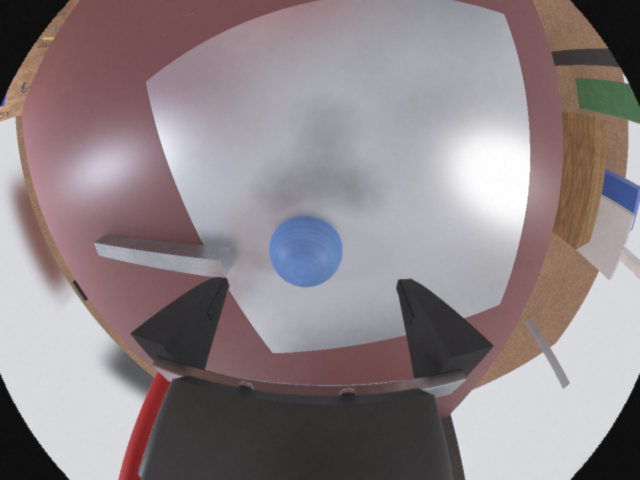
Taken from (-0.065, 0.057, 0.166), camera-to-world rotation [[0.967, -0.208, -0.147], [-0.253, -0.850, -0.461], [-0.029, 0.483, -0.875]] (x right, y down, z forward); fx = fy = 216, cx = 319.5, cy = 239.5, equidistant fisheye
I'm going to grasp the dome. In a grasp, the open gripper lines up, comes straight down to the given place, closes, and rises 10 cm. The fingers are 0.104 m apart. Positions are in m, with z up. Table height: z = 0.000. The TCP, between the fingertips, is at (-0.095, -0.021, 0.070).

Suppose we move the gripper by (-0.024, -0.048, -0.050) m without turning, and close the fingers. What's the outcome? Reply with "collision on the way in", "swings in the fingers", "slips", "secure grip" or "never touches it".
never touches it
